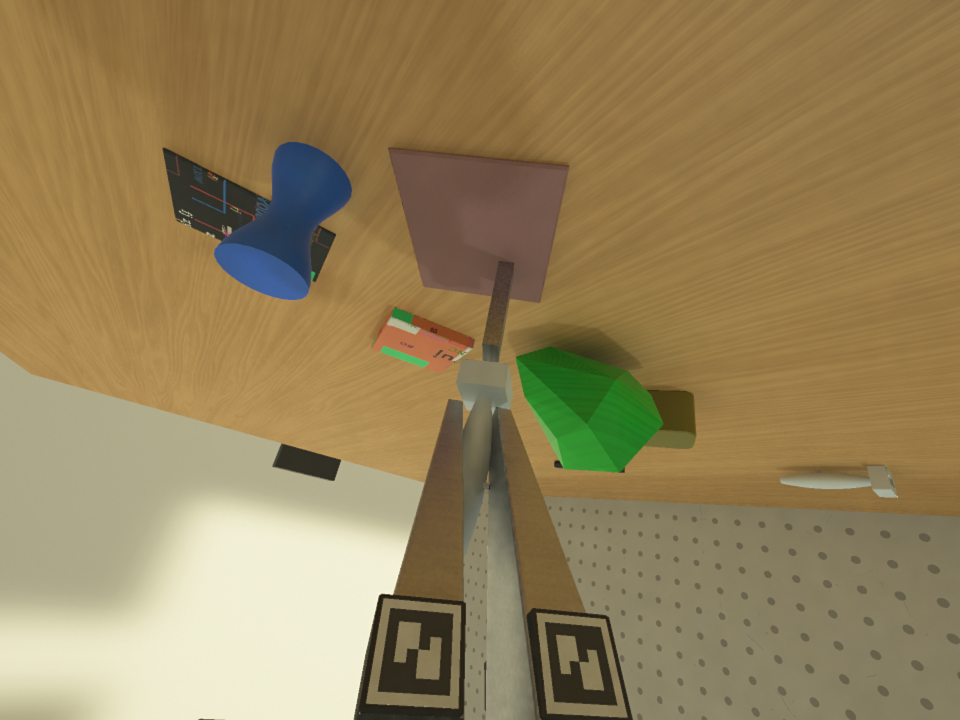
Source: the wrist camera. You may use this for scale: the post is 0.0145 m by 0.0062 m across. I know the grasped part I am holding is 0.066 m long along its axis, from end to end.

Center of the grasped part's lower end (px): (488, 377)
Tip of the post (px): (490, 353)
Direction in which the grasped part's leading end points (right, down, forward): [0.19, -0.85, 0.49]
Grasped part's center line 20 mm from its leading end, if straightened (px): (479, 427)
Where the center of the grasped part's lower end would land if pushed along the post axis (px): (491, 363)
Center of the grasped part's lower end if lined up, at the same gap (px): (488, 367)

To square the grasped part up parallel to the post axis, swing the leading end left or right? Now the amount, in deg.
1° left

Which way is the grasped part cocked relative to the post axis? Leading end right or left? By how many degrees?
1° right

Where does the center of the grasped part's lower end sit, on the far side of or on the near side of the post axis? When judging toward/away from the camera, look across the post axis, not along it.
Far side

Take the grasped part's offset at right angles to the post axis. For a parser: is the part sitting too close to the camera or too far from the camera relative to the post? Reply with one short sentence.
It is too far from the camera.

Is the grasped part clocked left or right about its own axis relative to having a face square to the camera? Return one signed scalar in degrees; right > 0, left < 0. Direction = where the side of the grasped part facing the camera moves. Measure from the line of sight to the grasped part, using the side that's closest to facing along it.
-11

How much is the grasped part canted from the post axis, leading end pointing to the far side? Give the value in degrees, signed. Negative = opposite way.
4

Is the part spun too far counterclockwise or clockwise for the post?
Counterclockwise

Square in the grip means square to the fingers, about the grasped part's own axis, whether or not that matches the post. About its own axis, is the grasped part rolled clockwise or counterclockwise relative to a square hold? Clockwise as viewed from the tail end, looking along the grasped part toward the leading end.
Counterclockwise
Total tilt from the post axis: 4°
